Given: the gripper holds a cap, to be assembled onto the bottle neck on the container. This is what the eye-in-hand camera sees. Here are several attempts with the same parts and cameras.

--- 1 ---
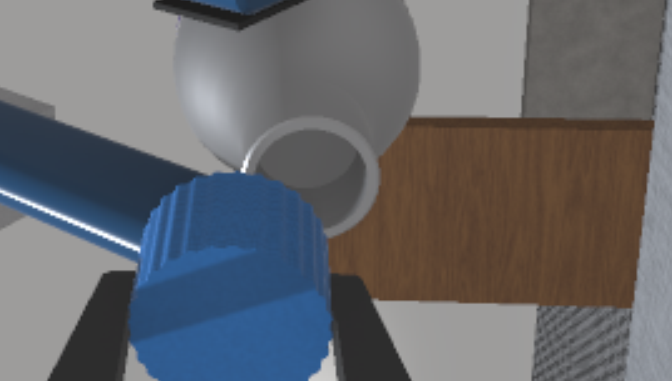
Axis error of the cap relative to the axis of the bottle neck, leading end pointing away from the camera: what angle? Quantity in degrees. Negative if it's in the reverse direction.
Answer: -5.4

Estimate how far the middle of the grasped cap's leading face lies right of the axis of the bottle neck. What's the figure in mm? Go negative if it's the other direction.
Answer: -9.6

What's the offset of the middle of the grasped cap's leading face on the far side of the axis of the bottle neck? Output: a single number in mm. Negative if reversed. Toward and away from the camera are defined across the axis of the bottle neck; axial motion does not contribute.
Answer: 4.1

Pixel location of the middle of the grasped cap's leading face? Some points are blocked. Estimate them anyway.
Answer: [234, 250]

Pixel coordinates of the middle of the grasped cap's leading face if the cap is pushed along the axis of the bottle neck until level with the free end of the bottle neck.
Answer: [235, 214]

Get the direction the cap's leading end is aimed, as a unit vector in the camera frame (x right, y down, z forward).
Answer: [0.05, -0.40, 0.91]

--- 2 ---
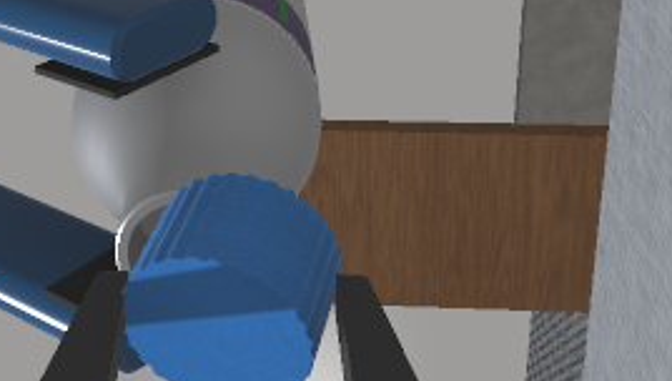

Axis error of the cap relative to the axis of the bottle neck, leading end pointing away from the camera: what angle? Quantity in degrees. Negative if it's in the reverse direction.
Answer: -13.1

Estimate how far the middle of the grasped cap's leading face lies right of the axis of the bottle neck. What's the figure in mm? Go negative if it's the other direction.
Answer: 7.8

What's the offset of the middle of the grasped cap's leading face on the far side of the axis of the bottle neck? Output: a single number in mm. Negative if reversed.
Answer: -3.6

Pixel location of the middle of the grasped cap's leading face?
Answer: [250, 247]

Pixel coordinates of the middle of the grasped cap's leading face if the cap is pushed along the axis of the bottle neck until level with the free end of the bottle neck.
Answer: [250, 229]

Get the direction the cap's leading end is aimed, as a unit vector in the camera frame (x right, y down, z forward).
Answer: [0.30, -0.49, 0.82]
